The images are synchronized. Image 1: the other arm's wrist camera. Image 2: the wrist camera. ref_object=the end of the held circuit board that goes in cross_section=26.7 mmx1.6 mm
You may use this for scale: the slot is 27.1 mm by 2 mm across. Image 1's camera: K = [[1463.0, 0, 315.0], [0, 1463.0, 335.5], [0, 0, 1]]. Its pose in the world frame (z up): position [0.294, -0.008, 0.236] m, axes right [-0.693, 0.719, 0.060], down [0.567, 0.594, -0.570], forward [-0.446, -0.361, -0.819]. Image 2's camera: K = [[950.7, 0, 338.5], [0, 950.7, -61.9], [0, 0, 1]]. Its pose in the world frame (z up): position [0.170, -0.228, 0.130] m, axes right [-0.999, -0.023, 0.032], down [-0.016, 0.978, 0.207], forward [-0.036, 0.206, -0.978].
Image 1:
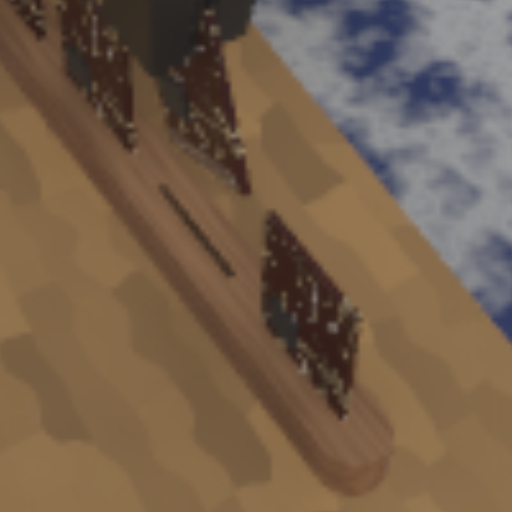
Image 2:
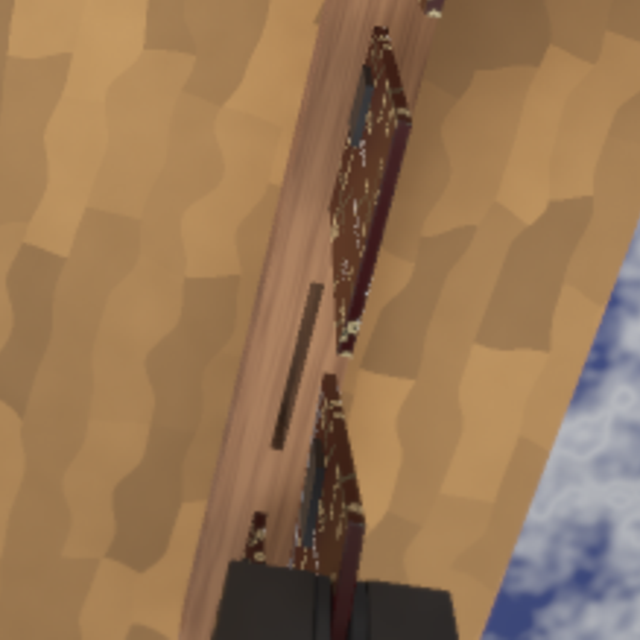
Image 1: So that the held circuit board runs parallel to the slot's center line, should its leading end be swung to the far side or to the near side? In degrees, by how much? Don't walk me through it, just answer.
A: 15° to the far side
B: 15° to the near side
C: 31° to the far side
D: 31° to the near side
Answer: A
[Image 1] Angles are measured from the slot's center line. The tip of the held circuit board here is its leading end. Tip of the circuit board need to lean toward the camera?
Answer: No
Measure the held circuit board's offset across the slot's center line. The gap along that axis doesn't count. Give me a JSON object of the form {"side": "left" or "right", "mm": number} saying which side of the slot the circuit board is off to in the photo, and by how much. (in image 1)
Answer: {"side": "right", "mm": 3}
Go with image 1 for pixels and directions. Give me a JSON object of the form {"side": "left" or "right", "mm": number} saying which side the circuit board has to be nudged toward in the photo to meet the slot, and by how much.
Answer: {"side": "left", "mm": 3}
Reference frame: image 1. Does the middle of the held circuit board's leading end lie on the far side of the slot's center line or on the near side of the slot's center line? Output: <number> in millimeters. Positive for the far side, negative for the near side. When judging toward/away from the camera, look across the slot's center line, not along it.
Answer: 0
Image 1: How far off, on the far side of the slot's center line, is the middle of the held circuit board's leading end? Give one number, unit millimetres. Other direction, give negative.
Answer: 0
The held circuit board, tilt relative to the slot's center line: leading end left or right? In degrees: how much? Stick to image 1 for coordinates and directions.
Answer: 11° right
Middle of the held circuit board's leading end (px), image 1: (209, 167)
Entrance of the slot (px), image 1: (195, 229)
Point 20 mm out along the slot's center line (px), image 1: (194, 161)
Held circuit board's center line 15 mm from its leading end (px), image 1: (194, 98)
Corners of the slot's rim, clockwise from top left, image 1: (155, 186), (164, 182), (236, 274), (228, 278)
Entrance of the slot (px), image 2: (296, 368)
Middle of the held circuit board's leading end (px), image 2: (309, 485)
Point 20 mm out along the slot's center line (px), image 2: (295, 475)
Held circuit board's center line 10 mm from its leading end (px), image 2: (313, 527)
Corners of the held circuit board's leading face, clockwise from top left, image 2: (323, 371), (335, 373), (295, 602), (282, 600)
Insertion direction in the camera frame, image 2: [-0.03, -0.21, 0.98]
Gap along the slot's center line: 19 mm
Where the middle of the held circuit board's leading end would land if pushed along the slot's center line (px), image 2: (309, 382)
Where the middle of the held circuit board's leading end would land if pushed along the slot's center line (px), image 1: (209, 231)
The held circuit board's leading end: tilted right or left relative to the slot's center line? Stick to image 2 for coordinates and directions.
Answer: Left
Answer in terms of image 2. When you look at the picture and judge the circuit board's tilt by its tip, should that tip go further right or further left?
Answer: The tip should go further right.
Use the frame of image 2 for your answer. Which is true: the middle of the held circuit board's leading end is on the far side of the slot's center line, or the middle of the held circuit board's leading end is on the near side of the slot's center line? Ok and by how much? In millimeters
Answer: 2 mm to the far side
